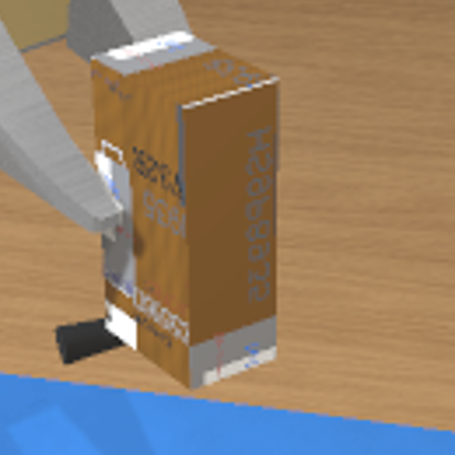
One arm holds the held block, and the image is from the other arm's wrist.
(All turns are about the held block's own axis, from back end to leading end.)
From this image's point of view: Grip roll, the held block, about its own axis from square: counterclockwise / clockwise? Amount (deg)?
Clockwise, 5 degrees
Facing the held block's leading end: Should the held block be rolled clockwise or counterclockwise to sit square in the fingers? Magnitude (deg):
Counterclockwise, 5 degrees
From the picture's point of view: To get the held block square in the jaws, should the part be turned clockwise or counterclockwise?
Counterclockwise
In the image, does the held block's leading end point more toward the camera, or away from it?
Toward
